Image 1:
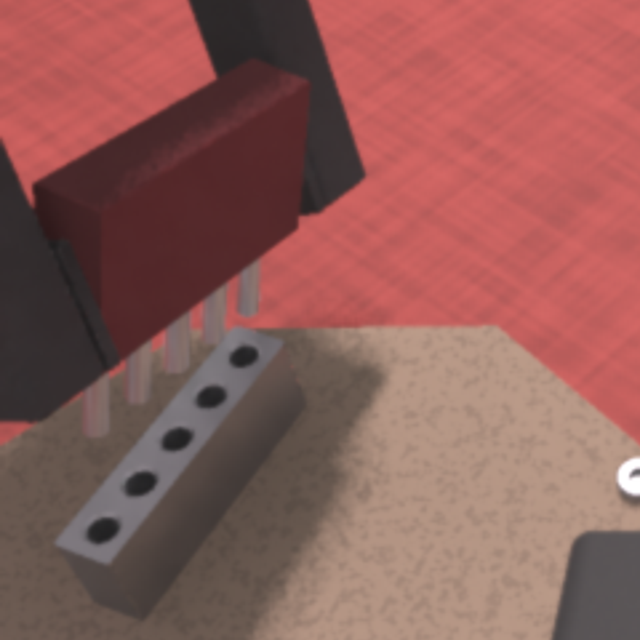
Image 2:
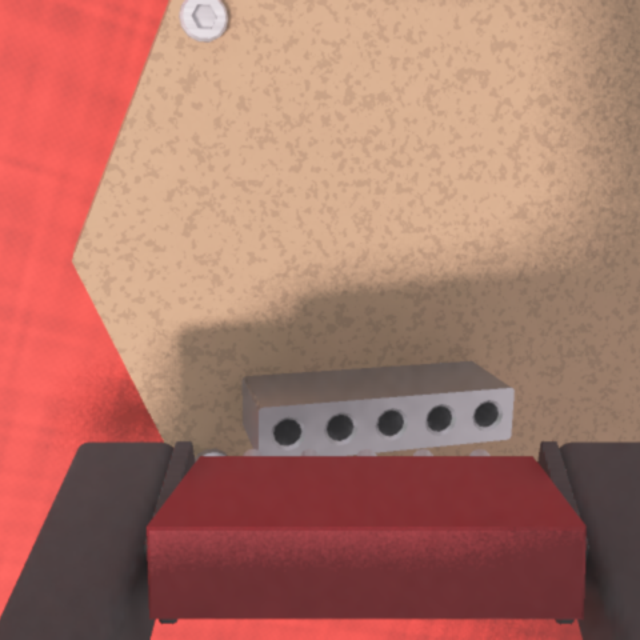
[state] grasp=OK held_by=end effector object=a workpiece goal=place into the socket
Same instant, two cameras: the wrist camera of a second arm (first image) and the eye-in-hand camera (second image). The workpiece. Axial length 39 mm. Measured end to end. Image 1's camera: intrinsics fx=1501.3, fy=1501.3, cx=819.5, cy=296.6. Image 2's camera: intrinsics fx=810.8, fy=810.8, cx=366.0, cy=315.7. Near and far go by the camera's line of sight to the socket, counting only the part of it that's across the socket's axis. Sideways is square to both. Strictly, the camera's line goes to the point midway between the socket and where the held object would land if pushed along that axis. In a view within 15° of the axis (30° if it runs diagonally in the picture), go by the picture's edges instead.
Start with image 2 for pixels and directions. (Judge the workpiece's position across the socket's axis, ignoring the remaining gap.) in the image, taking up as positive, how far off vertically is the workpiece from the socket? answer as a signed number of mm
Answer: -1.7 mm
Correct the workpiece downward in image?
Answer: No
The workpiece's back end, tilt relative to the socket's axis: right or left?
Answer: Left
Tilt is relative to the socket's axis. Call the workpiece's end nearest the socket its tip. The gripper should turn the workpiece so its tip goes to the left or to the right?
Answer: So the tip goes to the left.
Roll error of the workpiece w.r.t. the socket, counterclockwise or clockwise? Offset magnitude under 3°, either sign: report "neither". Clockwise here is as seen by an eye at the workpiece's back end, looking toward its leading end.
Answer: neither
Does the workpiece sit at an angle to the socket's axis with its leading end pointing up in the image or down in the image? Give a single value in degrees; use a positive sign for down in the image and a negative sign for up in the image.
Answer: 9
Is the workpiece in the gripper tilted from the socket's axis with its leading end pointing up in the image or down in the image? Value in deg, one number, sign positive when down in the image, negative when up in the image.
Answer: 9
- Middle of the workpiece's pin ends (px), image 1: (176, 366)
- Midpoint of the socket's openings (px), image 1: (175, 437)
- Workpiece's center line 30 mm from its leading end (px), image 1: (181, 186)
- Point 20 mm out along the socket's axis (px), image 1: (130, 346)
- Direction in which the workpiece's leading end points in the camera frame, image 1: [-0.26, 0.79, 0.55]
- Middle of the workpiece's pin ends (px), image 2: (366, 460)
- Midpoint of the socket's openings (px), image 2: (391, 424)
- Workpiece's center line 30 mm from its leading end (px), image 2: (366, 538)
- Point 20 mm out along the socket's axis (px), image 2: (442, 479)
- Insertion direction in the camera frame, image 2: [-0.30, -0.23, 0.93]
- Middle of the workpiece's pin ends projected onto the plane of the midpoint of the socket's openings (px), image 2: (351, 439)
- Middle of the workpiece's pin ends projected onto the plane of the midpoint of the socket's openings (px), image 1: (192, 399)
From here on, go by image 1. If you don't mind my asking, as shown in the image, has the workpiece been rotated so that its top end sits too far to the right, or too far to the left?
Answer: Its top end sits 19° too far to the right.
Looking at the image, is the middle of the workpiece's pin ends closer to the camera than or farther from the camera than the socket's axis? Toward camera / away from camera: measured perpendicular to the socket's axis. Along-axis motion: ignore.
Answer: Farther
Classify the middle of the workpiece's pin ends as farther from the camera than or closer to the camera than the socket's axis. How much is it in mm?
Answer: Farther, 5.2 mm
